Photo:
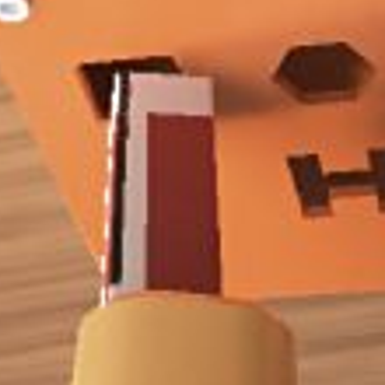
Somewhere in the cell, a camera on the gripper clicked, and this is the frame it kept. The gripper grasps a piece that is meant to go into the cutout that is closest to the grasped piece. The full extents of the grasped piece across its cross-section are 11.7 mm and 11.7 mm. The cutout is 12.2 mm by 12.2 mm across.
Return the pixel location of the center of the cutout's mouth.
[135, 92]
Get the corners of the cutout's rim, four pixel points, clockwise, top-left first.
[76, 66], [172, 57], [193, 117], [101, 125]
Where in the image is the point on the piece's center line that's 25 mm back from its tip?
[160, 278]
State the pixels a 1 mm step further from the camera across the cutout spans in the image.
4.9
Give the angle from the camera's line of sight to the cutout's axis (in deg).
53.3 deg
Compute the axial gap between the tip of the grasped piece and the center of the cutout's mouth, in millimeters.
3.2 mm
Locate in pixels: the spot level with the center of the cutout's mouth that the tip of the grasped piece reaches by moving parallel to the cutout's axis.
[162, 89]
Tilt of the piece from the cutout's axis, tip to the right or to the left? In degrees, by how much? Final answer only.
Left, 3.5 deg
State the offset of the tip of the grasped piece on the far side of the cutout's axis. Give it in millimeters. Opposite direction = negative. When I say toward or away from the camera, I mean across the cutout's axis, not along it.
-1.0
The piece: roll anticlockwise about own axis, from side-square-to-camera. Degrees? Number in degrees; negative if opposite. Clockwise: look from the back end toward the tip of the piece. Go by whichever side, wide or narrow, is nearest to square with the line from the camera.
-5.3
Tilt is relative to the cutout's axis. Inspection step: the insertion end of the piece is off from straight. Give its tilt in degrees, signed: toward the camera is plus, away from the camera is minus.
-11.0°
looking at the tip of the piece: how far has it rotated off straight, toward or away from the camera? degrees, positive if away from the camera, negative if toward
+11.0°
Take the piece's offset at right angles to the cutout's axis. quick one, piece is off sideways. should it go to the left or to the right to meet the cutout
to the left
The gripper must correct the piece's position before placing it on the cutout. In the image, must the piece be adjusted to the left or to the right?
To the left
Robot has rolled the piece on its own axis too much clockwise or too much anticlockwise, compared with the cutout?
clockwise
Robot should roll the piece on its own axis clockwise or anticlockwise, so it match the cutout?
anticlockwise
